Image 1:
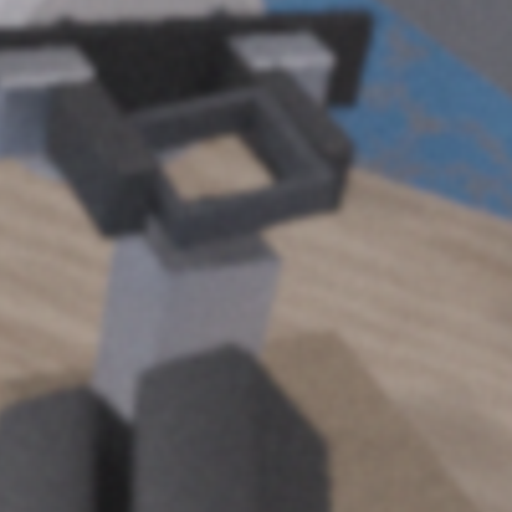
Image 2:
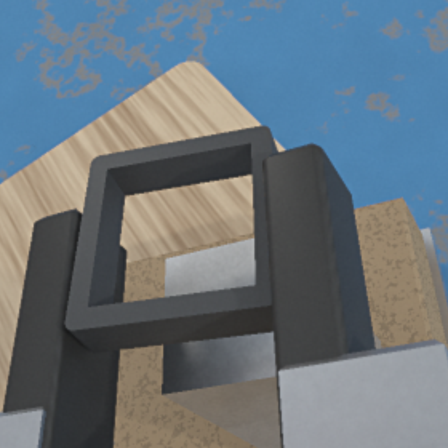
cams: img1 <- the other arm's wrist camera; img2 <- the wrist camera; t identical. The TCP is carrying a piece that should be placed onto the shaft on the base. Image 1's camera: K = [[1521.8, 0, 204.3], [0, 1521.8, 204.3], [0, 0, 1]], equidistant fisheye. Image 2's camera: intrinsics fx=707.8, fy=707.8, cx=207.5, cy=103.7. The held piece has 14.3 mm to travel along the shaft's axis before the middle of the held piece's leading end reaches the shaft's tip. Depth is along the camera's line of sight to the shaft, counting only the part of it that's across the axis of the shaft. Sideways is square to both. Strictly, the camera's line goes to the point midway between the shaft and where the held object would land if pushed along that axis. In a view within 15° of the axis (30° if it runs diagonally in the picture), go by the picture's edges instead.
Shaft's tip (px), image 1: (199, 231)
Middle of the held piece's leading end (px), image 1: (220, 182)
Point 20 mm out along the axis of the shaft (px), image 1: (216, 143)
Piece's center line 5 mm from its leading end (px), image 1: (222, 161)
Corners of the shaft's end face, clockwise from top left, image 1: (118, 204), (229, 192), (282, 259), (167, 274)
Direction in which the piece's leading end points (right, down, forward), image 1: [-0.05, 0.77, 0.63]
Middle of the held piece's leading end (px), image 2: (190, 248)
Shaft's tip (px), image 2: (226, 310)
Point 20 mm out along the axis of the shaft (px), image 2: (170, 263)
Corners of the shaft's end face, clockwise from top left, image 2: (165, 258), (288, 230), (301, 372), (161, 394)
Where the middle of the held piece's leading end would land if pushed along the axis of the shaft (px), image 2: (227, 282)
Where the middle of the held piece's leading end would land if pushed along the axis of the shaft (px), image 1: (208, 246)
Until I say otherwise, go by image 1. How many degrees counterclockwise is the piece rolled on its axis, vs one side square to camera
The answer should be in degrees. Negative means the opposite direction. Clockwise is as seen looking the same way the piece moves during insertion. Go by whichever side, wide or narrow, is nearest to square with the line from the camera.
27
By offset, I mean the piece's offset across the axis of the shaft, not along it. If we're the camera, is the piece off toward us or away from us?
toward us
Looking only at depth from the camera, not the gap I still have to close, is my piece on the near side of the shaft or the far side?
It's on the near side.
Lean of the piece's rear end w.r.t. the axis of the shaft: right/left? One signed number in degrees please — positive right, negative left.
-5
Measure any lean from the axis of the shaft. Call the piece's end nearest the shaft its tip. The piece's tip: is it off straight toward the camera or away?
Away, by 8°.
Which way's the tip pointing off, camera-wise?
Away from the camera.
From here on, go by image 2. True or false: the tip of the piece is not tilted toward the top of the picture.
True
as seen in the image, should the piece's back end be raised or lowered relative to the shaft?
it should be lowered.
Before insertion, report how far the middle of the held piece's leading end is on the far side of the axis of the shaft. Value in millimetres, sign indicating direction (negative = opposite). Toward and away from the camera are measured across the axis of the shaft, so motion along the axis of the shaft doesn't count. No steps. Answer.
3.4
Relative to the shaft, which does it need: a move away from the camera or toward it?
toward
